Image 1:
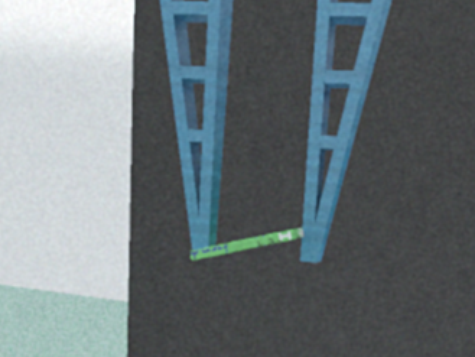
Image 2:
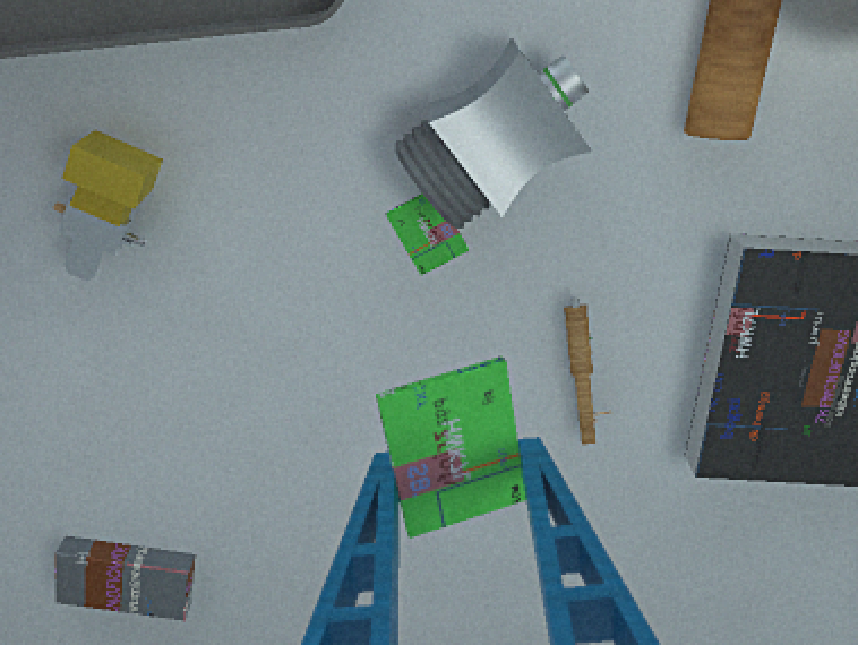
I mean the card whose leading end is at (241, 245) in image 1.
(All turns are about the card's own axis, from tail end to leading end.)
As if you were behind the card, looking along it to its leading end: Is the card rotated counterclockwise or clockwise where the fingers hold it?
clockwise
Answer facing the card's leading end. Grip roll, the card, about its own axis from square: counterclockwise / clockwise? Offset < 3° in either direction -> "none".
counterclockwise
